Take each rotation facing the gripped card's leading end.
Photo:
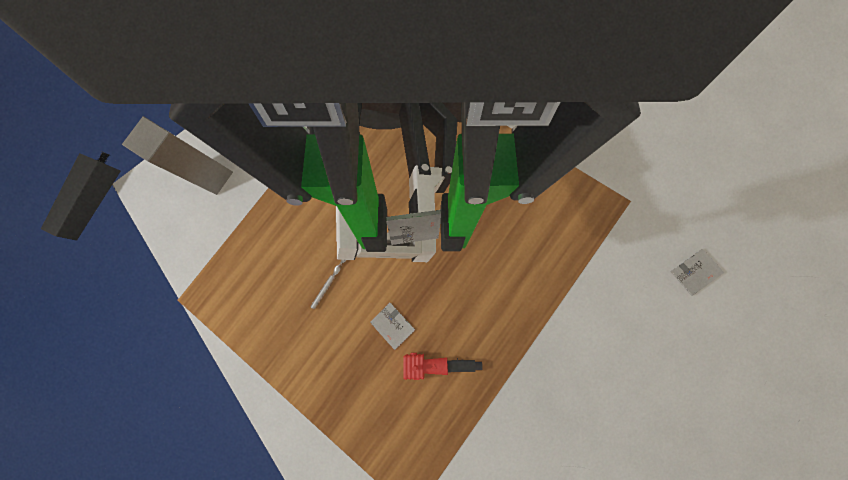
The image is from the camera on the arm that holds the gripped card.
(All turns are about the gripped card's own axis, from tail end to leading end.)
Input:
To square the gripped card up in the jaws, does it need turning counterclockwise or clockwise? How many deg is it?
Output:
counterclockwise, 8 deg
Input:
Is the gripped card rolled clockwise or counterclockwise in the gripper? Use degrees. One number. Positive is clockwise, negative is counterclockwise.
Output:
+8
